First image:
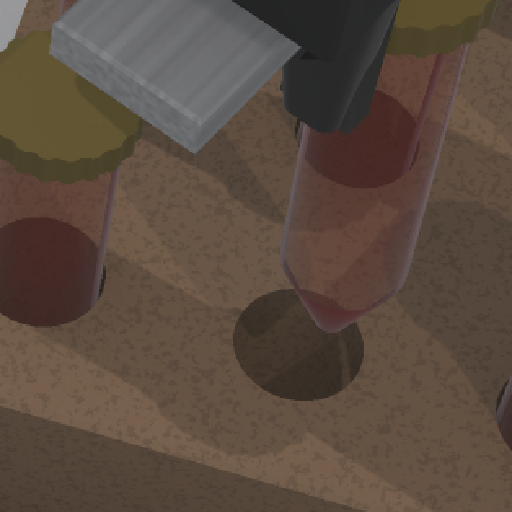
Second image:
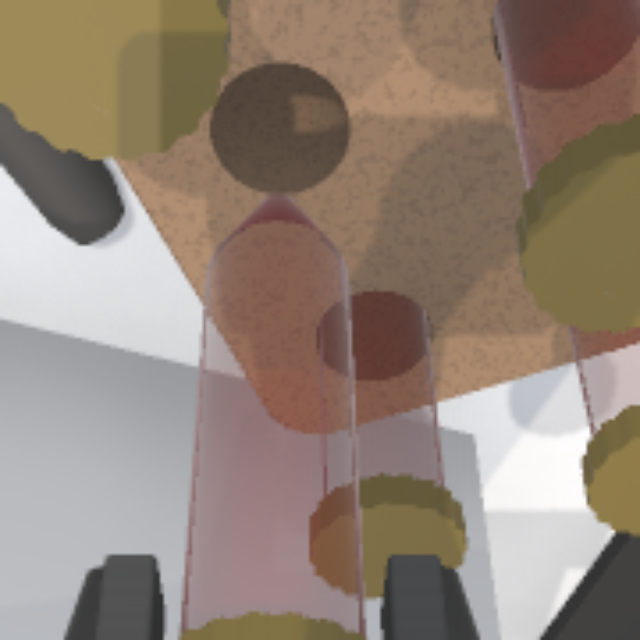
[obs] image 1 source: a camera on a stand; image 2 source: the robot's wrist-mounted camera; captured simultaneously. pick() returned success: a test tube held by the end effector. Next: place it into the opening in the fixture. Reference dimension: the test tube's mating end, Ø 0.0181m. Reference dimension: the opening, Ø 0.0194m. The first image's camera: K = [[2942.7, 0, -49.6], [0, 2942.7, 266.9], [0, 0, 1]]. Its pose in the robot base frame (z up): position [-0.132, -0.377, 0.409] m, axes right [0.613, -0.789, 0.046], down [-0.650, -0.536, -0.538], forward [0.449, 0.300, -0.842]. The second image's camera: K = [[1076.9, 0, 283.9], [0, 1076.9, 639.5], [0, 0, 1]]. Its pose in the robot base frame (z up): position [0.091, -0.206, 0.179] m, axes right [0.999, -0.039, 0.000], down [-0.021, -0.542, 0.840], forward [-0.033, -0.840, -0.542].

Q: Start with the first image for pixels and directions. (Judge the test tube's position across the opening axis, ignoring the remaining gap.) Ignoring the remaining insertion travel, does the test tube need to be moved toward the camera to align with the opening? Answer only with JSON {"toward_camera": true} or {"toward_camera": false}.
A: {"toward_camera": false}
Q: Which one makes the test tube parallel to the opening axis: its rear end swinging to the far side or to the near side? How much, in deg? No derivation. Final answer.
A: 1° to the near side
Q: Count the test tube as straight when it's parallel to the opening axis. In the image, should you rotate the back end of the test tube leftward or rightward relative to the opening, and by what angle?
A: Rightward, 2°
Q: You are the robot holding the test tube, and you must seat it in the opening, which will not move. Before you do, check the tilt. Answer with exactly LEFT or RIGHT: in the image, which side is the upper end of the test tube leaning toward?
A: LEFT
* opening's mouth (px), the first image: (298, 344)
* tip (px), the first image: (330, 319)
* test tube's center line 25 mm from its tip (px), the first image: (352, 220)
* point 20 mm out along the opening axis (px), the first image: (319, 271)
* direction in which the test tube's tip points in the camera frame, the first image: [-0.02, 0.55, 0.83]
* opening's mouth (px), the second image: (280, 132)
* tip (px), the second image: (278, 208)
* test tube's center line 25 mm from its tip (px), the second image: (276, 329)
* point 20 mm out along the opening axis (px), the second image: (279, 223)
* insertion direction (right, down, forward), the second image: [0.00, -0.84, 0.54]
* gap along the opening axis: 11.5 mm
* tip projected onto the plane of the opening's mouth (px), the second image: (278, 157)
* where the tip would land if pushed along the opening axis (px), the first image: (318, 360)
